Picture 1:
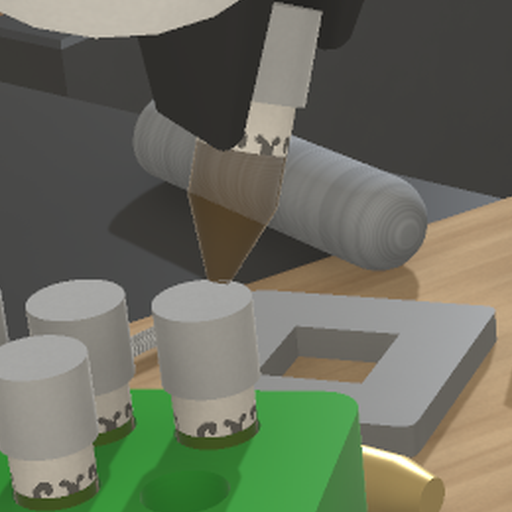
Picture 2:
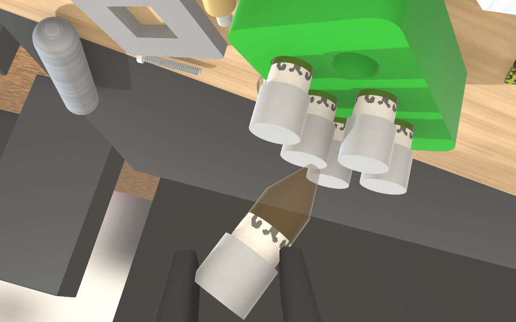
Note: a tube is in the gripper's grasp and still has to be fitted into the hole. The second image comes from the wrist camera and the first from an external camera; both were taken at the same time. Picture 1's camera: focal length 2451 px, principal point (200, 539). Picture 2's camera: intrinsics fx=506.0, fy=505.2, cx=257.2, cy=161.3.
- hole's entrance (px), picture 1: (184, 492)
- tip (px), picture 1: (218, 281)
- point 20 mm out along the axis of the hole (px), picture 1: (169, 371)
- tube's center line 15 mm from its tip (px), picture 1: (236, 176)
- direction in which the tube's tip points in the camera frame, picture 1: [-0.17, 0.95, 0.25]
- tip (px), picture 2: (315, 167)
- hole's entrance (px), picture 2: (355, 65)
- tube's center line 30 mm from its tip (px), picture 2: (241, 266)
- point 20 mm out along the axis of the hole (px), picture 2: (340, 130)
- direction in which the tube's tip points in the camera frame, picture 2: [0.60, -0.76, 0.24]
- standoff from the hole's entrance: 34.4 mm
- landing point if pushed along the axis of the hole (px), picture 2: (344, 48)
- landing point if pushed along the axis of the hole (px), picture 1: (242, 494)
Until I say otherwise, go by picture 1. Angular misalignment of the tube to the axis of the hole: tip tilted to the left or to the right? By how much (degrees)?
left, 16°
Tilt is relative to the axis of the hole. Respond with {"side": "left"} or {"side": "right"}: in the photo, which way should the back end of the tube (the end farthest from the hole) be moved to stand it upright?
{"side": "left"}
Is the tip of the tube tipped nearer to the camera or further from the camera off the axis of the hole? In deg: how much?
nearer, 15°
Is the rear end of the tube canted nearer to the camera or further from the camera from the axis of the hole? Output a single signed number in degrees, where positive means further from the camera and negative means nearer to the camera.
15
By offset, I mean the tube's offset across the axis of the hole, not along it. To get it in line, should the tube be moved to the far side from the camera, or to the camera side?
To the far side from the camera, 2.8 mm.
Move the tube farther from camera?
Yes
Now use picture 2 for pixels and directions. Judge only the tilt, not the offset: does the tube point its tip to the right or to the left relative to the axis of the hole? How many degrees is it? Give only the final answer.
right, 22°
